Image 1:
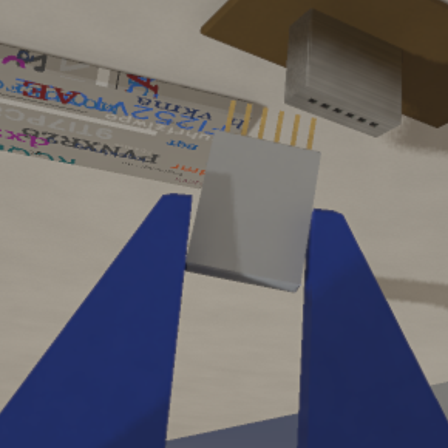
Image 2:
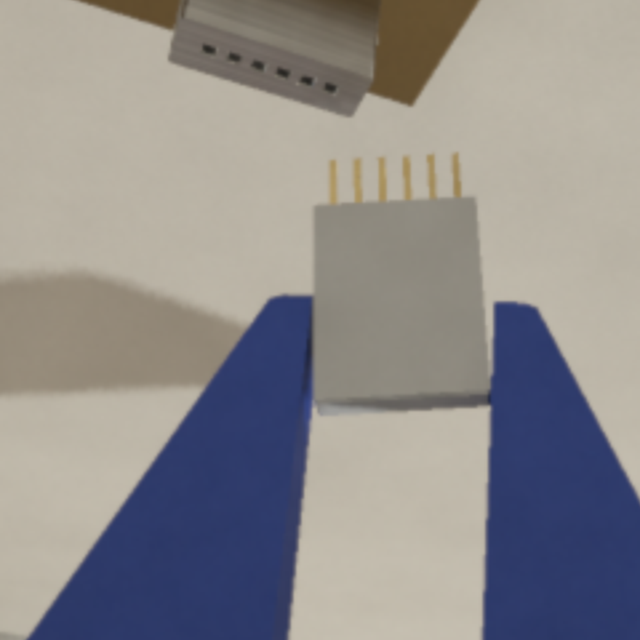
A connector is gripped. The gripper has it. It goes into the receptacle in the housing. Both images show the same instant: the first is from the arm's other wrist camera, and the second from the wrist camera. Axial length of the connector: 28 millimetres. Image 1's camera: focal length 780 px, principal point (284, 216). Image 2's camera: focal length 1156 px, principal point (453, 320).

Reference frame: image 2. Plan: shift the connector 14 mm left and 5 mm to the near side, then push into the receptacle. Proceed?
Not yet. Tilt the connector's tail end 6 degrees left, pivoting on its tip. Turn it 25 degrees clockwise, as seen from its tail end. Then make that move, and slide it straight in.
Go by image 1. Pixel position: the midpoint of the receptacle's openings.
(343, 113)
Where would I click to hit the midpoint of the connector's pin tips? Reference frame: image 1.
(273, 110)
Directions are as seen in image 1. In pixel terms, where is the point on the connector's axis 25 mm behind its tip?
(245, 260)
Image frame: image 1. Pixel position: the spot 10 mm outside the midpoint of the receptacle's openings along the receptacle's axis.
(341, 167)
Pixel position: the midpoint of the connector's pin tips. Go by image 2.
(394, 158)
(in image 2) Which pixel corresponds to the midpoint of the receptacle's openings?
(270, 70)
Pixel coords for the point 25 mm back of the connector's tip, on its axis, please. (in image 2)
(402, 376)
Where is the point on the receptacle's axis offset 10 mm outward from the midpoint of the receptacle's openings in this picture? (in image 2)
(258, 149)
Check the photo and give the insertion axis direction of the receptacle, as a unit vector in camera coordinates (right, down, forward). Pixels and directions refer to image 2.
[0.04, -0.87, 0.49]
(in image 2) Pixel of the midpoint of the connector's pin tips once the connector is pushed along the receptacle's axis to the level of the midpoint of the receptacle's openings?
(397, 119)
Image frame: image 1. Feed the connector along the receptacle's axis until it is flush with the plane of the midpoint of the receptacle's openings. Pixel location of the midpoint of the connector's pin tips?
(276, 81)
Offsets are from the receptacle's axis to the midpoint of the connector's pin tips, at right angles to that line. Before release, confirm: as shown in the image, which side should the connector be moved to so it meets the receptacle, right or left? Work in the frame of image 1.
Right
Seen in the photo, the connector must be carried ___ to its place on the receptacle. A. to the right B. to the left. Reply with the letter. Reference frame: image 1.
A
